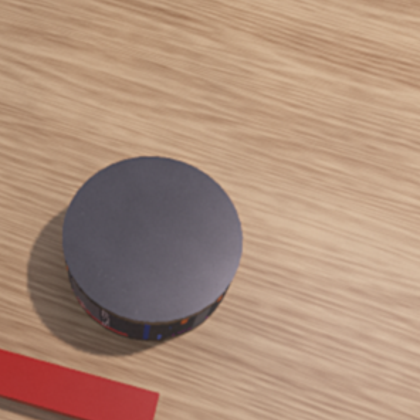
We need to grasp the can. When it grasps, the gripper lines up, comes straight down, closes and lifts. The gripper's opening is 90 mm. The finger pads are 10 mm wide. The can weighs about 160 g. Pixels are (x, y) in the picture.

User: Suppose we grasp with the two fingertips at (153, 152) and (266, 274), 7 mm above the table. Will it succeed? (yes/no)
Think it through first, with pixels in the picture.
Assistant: Way in: clear.
The fingers overlap it by 28 mm from their tips.
They only catch its edge, so the first finger pushes it aside.
Answer: no
